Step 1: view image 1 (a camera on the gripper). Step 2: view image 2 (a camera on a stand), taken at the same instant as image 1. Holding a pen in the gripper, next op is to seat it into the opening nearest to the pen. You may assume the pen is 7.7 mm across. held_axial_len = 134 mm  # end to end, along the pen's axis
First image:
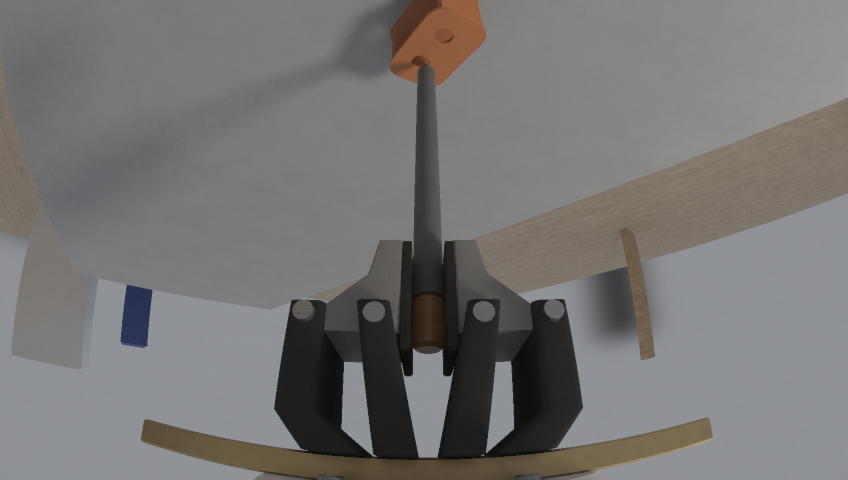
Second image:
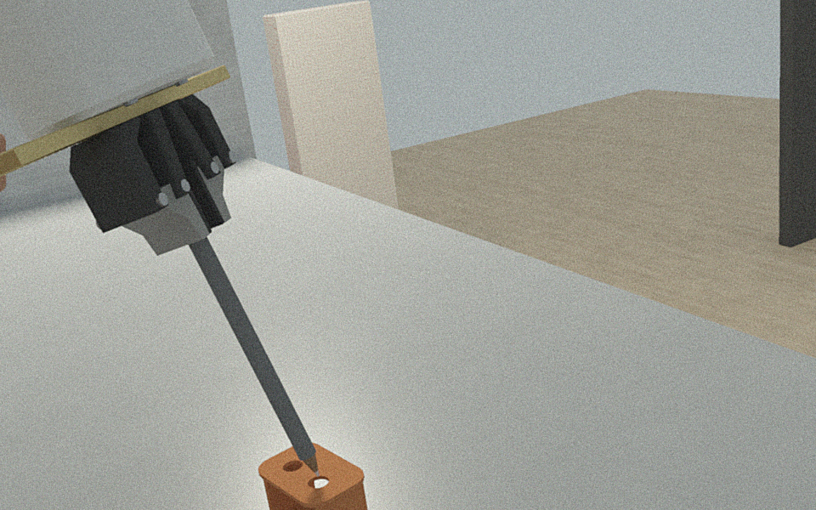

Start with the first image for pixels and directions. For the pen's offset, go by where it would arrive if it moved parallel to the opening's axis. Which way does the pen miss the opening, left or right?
right
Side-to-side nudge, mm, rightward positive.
-2.5 mm
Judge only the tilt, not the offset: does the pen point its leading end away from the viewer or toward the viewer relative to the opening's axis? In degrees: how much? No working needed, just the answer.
away, 16°
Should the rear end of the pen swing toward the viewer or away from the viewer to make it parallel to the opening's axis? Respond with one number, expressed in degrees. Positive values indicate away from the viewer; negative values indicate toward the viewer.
16
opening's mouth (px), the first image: (420, 62)
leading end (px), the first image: (426, 62)
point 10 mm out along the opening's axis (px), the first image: (421, 76)
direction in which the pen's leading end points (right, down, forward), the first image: [0.00, -0.81, 0.59]
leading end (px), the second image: (318, 475)
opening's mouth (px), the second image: (318, 481)
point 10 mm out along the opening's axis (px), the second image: (314, 460)
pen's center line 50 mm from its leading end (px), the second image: (265, 372)
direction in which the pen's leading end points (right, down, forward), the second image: [0.39, 0.88, 0.25]
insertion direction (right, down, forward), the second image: [0.13, 0.94, 0.31]
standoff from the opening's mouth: 1.2 mm
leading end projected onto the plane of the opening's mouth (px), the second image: (318, 478)
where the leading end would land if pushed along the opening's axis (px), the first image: (426, 60)
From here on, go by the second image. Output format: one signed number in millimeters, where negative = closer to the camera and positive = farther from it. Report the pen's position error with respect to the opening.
2.6
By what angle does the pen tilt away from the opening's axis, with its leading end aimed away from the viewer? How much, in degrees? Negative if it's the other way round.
-5
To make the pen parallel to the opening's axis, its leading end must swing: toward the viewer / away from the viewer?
away
